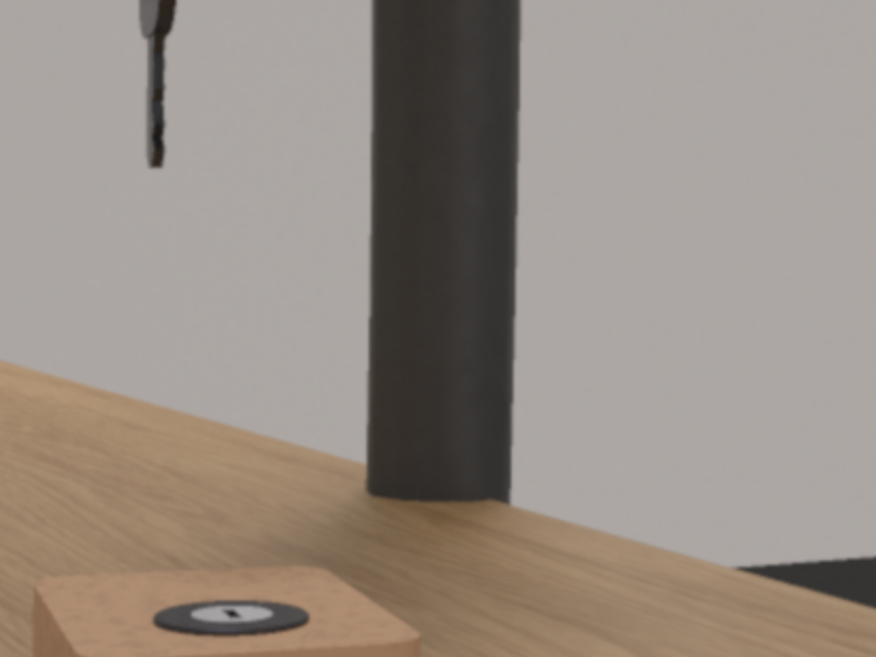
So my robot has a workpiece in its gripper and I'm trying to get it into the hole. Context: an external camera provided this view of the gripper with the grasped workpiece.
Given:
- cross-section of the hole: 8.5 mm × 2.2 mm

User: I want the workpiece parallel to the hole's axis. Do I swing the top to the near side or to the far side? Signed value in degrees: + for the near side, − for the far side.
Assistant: 2.9
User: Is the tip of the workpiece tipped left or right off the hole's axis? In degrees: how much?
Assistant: 0.5° right
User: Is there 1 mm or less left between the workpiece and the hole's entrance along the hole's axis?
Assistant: no
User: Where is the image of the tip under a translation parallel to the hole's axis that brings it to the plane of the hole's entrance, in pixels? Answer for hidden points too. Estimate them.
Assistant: [146, 619]
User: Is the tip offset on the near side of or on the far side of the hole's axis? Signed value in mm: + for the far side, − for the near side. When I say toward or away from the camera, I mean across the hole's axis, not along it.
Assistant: -3.6
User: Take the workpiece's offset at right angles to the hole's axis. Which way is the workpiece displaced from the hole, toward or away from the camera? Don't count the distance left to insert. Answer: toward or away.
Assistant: toward
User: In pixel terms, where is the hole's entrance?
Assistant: [232, 614]
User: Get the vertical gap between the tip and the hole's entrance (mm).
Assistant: 78.7
